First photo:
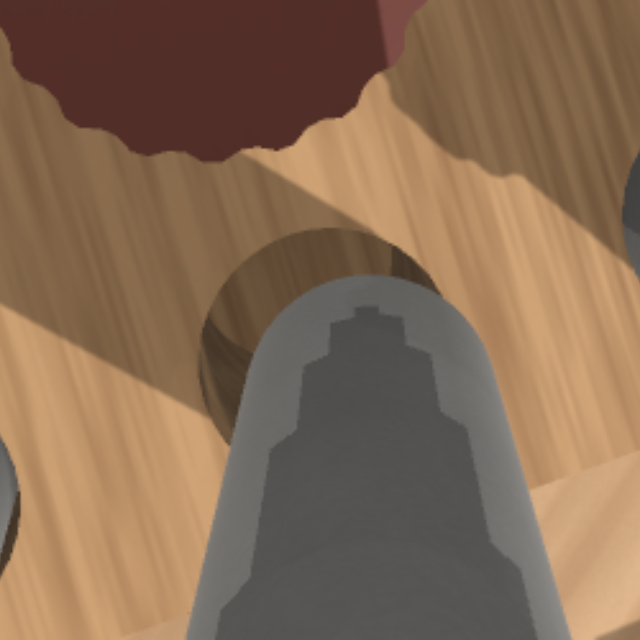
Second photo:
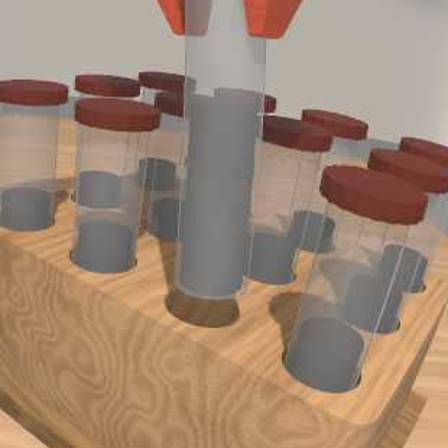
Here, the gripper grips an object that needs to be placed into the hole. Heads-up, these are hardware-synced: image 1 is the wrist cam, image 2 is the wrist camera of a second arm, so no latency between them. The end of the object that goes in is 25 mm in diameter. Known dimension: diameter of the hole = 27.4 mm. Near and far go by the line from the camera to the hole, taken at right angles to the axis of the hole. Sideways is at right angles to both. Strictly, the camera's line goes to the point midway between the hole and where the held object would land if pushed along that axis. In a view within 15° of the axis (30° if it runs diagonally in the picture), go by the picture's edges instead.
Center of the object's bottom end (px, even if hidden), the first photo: (370, 398)
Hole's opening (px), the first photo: (328, 358)
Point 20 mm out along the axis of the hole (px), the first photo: (350, 418)
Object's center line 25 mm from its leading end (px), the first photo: (373, 494)
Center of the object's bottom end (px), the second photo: (210, 287)
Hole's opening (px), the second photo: (202, 306)
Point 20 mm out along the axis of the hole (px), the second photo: (212, 255)
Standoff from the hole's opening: 10 mm
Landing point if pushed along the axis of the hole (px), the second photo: (205, 311)
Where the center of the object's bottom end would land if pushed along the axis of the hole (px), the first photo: (359, 370)
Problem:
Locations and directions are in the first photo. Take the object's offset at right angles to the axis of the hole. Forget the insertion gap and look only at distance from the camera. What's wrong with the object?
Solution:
Too far from the camera.
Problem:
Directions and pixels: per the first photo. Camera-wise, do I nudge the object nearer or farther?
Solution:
nearer
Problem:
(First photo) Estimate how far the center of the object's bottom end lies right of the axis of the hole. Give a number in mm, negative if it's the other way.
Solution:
3
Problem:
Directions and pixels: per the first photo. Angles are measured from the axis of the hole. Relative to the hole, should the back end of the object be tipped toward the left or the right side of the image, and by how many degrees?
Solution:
Toward the right side, 7 degrees
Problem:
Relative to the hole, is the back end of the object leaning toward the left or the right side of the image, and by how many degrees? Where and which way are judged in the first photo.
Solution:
Toward the left side, 7 degrees
